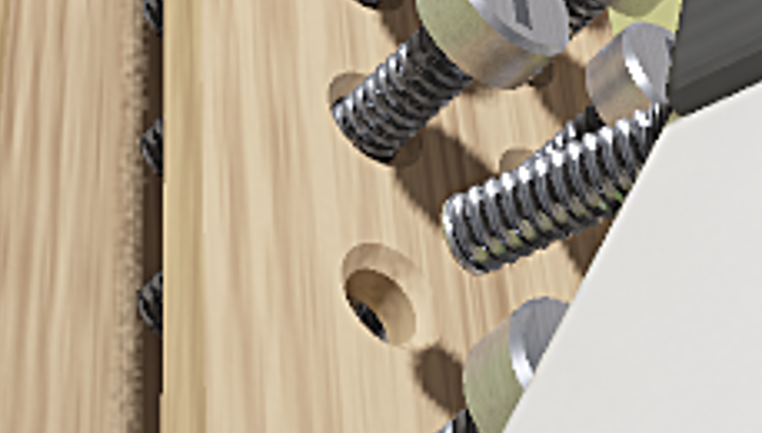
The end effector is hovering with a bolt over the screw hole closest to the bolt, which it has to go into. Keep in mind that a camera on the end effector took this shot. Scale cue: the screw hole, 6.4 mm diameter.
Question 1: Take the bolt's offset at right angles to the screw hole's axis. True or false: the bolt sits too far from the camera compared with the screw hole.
False

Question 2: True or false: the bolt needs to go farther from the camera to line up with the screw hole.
True

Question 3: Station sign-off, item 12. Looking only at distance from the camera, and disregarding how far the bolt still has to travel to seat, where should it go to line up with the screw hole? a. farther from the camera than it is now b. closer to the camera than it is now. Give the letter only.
a

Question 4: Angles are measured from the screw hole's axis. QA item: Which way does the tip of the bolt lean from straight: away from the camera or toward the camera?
The tip leans 6° toward the camera.

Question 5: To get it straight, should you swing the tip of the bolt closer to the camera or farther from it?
farther

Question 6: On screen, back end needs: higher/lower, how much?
Higher, 15°
